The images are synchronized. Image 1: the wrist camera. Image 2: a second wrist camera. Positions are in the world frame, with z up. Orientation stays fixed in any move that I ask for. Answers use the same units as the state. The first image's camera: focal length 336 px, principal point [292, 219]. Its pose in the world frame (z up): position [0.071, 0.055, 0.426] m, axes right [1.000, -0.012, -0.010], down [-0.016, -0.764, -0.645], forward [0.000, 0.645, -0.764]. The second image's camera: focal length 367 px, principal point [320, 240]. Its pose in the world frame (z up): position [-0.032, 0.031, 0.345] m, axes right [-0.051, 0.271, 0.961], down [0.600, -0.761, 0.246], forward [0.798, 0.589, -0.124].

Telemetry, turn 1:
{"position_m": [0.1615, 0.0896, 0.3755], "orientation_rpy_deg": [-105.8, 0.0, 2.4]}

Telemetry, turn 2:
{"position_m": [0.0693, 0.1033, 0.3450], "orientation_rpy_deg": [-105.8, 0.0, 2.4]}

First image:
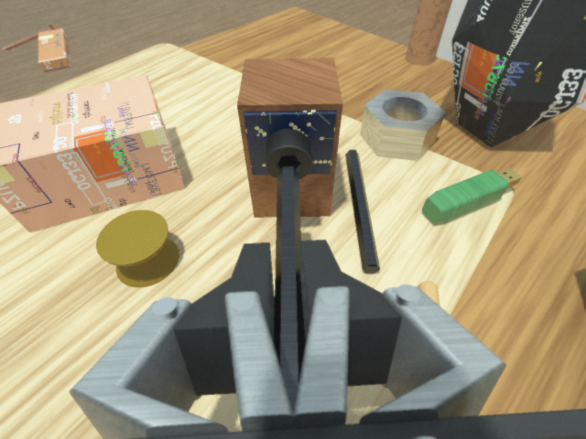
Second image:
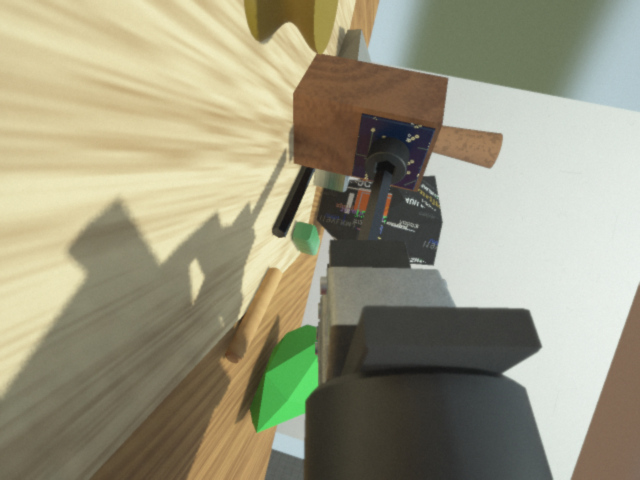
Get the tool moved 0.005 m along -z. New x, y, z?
[0.0693, 0.1033, 0.3400]
